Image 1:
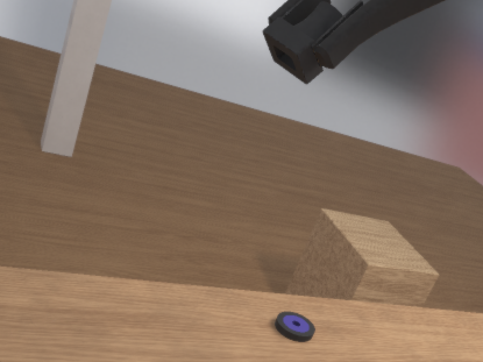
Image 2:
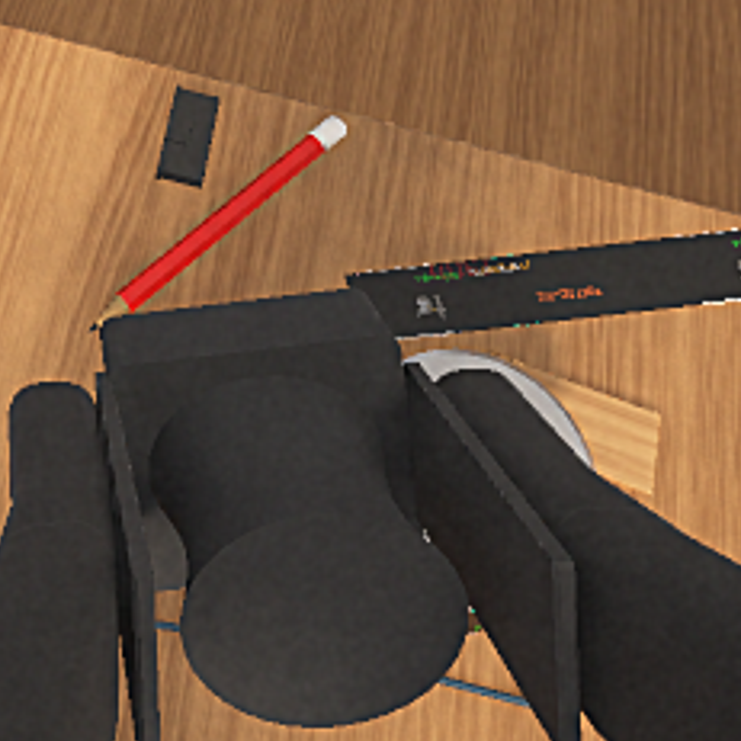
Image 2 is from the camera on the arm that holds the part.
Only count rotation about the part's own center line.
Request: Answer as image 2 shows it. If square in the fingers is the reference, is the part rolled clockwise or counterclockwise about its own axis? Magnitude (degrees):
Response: 5 deg counterclockwise
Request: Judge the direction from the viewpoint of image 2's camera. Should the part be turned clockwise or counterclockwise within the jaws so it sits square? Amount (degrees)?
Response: 5 deg clockwise
